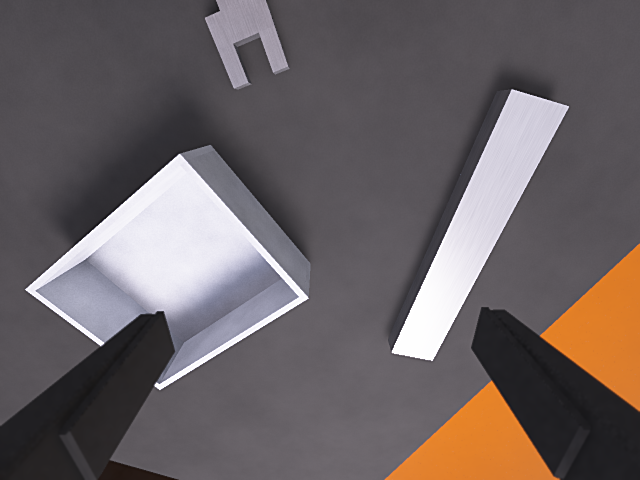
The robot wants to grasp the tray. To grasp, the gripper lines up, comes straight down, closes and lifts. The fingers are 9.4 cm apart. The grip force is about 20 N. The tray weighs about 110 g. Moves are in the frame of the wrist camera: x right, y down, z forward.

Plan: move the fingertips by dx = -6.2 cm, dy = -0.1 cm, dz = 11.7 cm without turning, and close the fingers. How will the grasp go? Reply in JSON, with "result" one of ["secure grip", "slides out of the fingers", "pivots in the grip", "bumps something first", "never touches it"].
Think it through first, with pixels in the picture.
Open fingertips: [168, 277] and [299, 276]
Their height above the table: 1.5 cm
Way in: a finger hits the tray at [298, 290].
Answer: {"result": "bumps something first"}
